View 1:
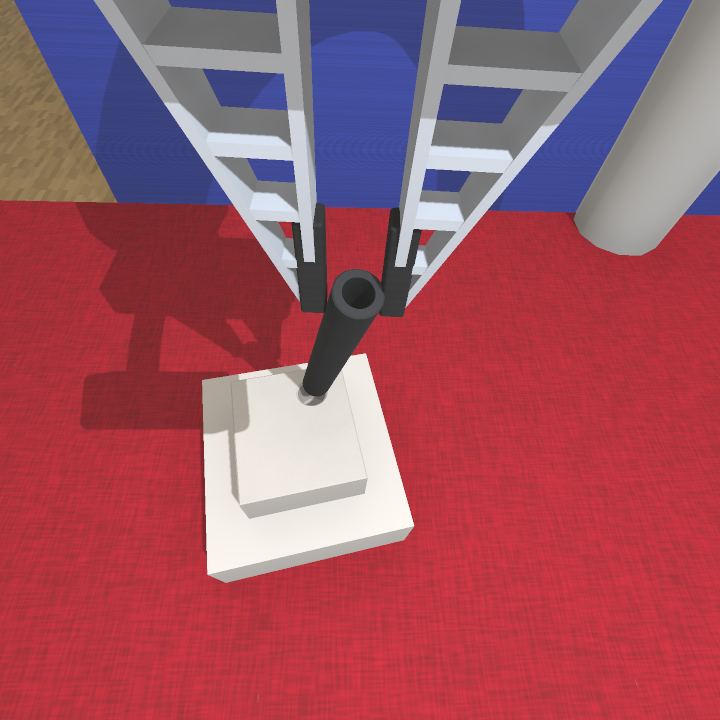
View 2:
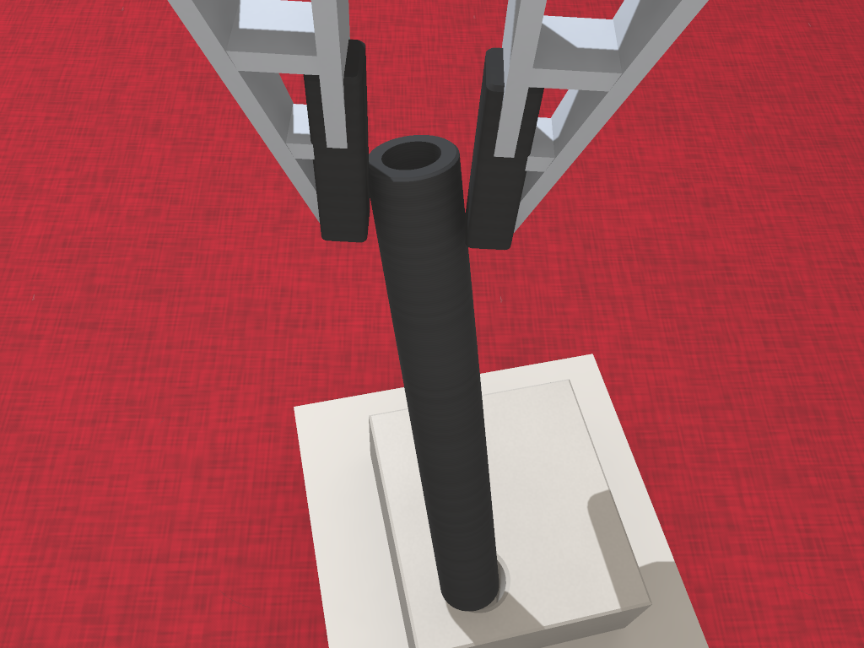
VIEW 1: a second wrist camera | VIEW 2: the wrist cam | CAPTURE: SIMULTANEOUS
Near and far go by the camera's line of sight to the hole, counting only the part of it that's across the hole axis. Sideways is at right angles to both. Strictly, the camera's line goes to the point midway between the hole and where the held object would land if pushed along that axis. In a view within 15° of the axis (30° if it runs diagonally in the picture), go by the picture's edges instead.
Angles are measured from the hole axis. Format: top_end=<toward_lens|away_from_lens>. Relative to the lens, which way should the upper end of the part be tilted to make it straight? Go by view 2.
top_end=toward_lens
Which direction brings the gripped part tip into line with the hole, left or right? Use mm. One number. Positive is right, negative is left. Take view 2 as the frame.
1.3
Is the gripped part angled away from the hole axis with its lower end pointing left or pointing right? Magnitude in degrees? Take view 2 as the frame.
Right, 14°
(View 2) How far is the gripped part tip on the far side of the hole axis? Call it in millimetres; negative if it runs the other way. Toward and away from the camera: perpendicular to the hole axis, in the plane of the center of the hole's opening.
-3.2
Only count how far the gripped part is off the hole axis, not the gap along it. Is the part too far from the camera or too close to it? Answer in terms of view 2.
Too close to the camera, by 3.2 mm.
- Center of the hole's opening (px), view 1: (311, 392)
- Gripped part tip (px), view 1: (316, 383)
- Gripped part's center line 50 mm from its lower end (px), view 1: (329, 355)
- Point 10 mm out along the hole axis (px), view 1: (310, 381)
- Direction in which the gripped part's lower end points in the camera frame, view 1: [-0.19, 0.26, 0.95]
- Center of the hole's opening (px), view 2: (477, 578)
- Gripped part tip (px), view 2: (469, 584)
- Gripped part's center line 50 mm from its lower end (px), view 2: (449, 433)
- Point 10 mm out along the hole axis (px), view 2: (481, 566)
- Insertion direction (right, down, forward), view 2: [-0.05, 0.55, 0.84]
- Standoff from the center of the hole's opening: 4.7 mm
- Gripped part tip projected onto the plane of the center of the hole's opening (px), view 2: (467, 589)
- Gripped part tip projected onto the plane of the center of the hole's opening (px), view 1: (316, 387)
